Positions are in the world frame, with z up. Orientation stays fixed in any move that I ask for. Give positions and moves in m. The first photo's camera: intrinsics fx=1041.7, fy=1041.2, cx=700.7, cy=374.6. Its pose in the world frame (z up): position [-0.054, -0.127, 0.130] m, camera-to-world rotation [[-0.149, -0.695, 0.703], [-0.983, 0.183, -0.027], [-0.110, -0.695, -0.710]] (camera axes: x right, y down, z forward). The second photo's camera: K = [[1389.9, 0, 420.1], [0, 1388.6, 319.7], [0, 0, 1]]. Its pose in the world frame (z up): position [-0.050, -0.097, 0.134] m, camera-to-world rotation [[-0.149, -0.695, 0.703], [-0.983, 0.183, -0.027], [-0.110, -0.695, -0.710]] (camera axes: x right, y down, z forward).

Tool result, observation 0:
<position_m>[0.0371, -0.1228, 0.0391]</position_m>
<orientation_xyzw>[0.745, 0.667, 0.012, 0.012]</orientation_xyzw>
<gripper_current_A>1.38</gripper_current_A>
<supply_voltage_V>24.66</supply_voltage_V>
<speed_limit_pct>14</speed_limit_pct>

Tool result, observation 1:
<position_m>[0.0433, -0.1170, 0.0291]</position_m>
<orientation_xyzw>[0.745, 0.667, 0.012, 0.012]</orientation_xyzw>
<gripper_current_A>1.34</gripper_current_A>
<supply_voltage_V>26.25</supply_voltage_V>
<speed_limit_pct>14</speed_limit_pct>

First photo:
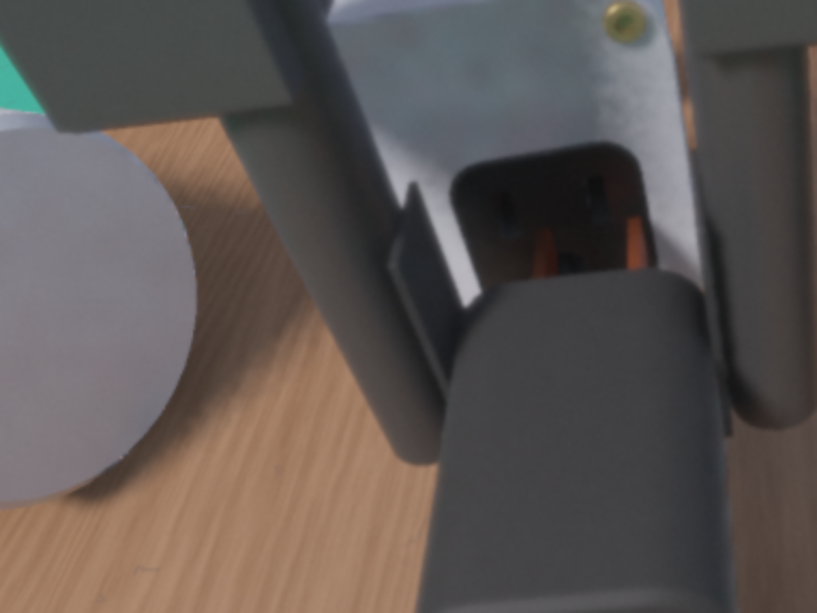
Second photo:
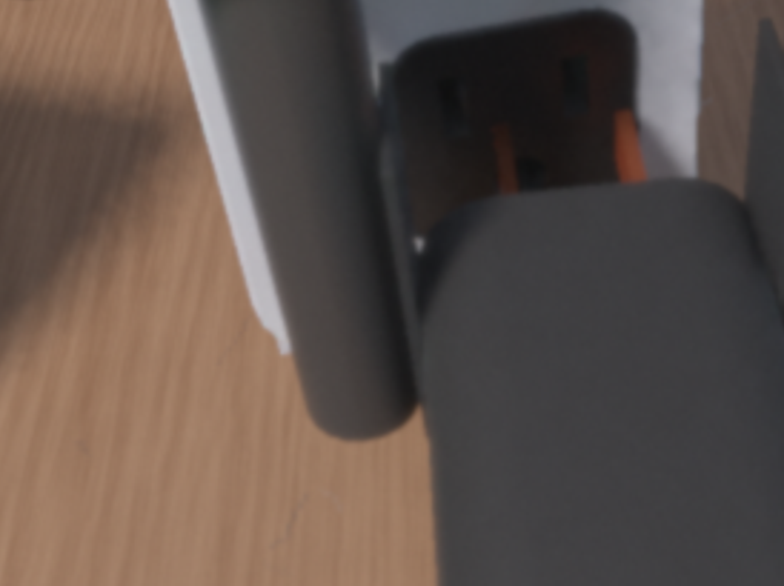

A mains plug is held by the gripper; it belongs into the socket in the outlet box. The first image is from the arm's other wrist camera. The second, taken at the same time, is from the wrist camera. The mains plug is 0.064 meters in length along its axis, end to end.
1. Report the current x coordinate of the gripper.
0.0433
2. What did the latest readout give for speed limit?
14%
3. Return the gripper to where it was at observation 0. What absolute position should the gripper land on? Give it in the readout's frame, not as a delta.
[0.0371, -0.1228, 0.0391]
